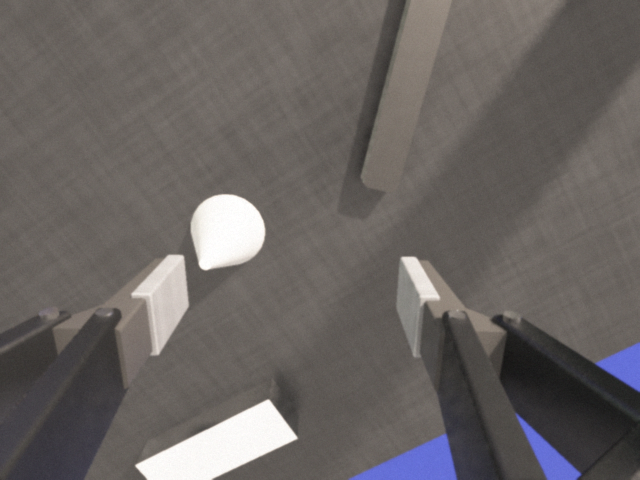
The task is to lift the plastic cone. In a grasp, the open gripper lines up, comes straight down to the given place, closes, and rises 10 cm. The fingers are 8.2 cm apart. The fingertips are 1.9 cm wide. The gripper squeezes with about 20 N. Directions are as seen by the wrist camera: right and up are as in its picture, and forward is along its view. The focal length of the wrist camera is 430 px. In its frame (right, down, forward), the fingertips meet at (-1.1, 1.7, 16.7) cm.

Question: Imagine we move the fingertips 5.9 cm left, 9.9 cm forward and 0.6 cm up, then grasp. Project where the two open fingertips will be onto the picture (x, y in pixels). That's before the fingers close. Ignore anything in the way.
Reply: (141, 256) and (273, 257)

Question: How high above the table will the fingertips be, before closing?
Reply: 4.0 cm

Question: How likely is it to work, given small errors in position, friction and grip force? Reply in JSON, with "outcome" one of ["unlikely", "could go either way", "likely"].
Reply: {"outcome": "likely"}

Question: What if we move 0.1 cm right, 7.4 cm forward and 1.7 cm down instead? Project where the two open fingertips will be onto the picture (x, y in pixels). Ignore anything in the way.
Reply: (230, 298) and (376, 299)

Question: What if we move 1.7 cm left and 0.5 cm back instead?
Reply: (135, 283) and (354, 284)
